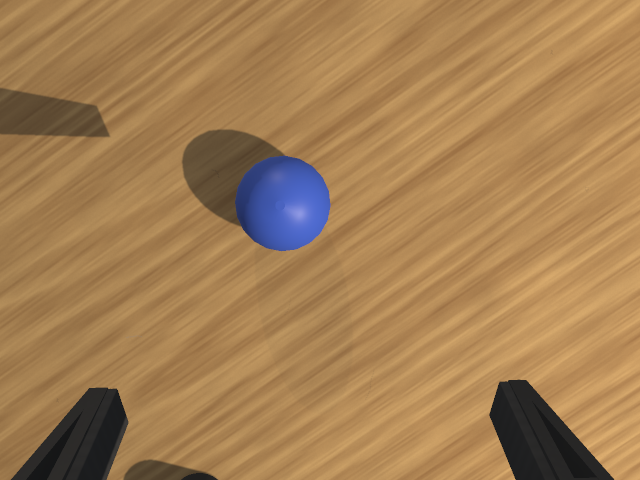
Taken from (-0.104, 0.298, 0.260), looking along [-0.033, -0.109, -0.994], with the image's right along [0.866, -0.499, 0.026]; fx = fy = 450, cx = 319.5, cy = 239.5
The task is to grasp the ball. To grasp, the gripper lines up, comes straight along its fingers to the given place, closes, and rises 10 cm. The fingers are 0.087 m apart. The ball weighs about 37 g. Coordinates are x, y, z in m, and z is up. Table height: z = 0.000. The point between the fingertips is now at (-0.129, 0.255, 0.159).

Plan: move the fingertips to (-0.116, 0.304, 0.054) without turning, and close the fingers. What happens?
The fingers miss it, and close on air.

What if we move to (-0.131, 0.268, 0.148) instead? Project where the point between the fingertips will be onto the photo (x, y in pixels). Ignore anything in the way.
(279, 345)

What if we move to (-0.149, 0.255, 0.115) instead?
(258, 369)

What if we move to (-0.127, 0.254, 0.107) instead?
(315, 331)

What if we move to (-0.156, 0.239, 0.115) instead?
(263, 419)
